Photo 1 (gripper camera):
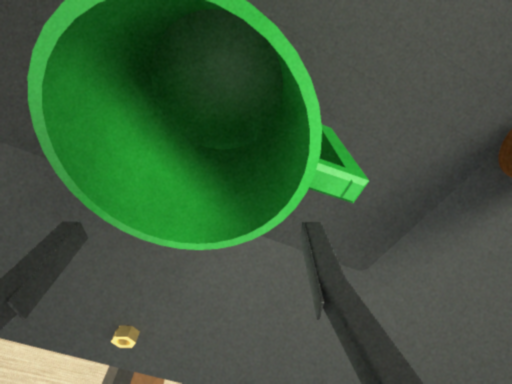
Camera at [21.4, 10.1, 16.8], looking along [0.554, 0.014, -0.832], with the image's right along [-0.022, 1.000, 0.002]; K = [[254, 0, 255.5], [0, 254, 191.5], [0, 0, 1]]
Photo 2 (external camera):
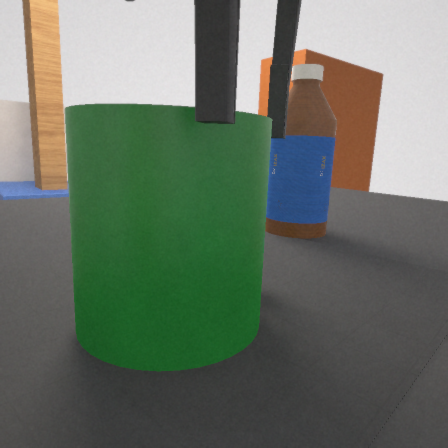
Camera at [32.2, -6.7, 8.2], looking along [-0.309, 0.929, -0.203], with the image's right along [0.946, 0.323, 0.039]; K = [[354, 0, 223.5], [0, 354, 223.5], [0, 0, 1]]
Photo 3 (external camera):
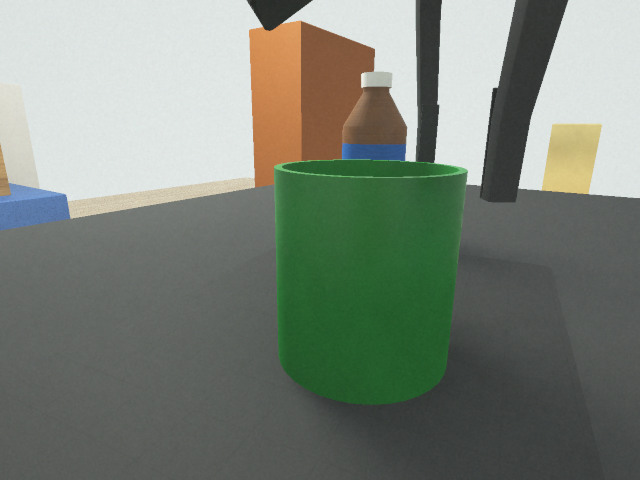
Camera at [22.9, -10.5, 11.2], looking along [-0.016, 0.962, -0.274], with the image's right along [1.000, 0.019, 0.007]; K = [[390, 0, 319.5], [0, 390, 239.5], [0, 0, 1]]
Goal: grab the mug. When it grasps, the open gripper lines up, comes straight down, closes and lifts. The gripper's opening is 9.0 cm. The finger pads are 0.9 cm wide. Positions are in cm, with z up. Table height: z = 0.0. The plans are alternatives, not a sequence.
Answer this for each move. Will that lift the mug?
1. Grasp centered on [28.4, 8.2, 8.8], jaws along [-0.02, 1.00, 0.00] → No.
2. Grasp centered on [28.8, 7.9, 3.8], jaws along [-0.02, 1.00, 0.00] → No.
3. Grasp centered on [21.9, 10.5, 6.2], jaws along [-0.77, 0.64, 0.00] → Yes.
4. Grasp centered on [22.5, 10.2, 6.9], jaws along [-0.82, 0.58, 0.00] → Yes.
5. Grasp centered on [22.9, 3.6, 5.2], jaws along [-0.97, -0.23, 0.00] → No.
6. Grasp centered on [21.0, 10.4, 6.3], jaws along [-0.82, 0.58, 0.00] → Yes.
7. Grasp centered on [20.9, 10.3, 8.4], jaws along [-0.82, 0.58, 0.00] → Yes.
